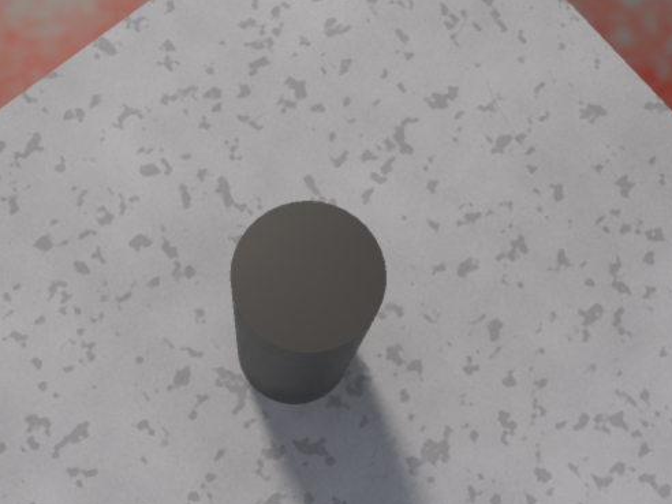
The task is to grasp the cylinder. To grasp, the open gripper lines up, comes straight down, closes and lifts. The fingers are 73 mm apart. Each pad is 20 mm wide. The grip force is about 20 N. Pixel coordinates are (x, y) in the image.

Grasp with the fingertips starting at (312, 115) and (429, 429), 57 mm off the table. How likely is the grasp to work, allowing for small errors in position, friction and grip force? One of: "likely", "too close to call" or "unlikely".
too close to call
